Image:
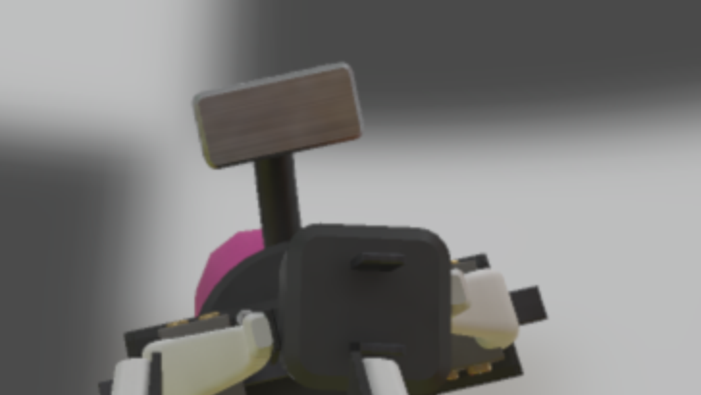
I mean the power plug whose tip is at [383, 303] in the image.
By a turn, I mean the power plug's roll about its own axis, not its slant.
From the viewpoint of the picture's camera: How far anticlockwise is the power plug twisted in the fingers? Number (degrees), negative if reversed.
-15
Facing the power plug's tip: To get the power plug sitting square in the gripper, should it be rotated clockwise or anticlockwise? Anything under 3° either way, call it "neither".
Anticlockwise
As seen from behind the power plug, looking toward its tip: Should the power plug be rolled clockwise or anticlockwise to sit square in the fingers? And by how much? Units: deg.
15° clockwise
